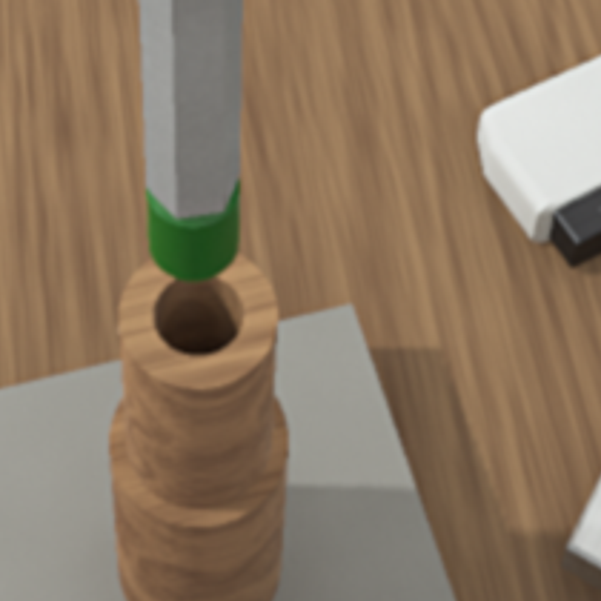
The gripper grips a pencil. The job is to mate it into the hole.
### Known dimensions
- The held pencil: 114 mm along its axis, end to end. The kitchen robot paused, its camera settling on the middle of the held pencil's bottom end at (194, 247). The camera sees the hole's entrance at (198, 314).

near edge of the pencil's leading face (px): (194, 278)
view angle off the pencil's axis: 34°
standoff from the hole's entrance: 12 mm
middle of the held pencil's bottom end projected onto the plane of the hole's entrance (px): (194, 309)
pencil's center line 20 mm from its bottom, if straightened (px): (193, 133)
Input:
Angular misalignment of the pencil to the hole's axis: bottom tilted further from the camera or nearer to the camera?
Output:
nearer
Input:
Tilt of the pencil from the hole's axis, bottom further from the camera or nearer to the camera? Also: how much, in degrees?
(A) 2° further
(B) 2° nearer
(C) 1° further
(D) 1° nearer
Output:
B
